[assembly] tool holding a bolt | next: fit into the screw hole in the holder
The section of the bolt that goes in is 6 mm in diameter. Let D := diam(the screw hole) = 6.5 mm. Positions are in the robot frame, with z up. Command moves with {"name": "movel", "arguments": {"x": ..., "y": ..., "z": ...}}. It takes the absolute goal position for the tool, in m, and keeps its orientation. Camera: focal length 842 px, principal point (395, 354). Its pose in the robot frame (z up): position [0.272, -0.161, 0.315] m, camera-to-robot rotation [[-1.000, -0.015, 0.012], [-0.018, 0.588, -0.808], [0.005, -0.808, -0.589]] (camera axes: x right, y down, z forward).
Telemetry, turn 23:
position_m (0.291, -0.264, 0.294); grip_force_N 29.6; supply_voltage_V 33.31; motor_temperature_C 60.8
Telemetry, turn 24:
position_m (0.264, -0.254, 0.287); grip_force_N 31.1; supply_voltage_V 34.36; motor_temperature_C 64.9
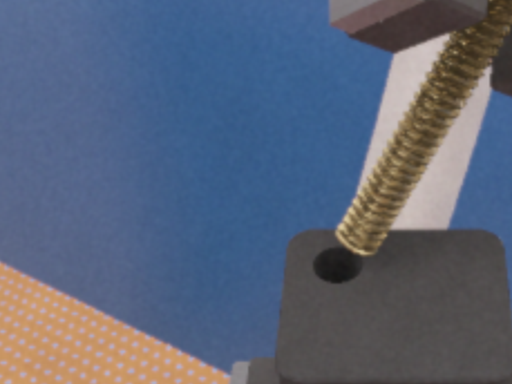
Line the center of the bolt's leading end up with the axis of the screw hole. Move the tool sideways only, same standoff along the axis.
{"name": "movel", "arguments": {"x": 0.266, "y": -0.252, "z": 0.286}}
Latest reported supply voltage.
34.36 V
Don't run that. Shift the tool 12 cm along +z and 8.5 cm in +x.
{"name": "movel", "arguments": {"x": 0.349, "y": -0.254, "z": 0.407}}
